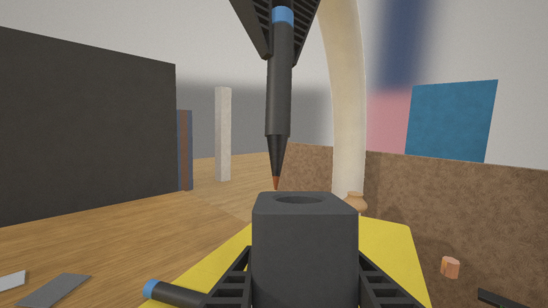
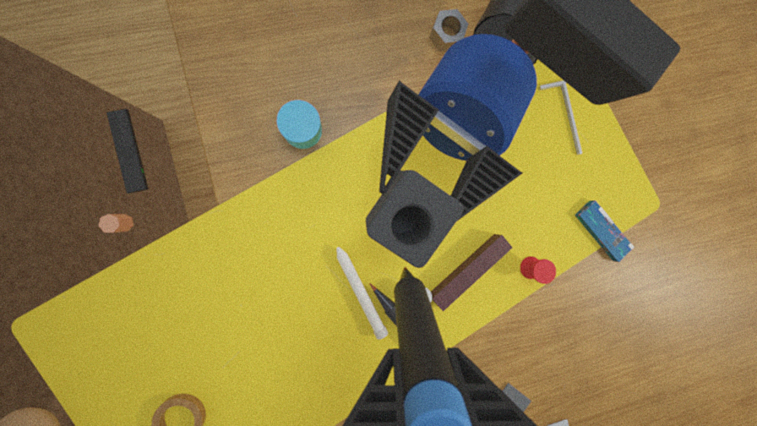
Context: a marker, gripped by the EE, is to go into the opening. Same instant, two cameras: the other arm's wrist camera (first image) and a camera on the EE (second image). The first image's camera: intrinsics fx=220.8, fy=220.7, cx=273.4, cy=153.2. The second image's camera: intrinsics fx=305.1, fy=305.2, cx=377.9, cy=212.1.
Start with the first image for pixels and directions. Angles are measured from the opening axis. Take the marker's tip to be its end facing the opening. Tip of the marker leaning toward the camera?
Yes
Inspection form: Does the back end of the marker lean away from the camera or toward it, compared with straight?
The back end leans 5° away from the camera.
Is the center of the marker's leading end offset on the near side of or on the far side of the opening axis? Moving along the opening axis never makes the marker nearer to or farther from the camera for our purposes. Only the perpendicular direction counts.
Far side
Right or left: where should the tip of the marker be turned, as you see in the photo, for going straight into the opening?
right
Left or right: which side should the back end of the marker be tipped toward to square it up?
Left
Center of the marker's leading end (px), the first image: [275, 189]
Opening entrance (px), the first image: [298, 197]
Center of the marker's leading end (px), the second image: [404, 267]
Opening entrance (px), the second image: [411, 226]
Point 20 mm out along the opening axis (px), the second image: [418, 232]
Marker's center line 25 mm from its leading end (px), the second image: [408, 285]
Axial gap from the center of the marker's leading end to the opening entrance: 0.2 mm
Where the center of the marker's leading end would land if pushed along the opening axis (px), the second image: [404, 267]
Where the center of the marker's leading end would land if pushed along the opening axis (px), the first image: [275, 190]
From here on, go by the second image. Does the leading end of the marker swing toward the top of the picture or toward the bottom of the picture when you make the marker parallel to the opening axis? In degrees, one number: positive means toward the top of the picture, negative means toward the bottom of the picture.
-3
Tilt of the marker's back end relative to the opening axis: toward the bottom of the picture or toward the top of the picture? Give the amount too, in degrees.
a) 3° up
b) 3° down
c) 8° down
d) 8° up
b
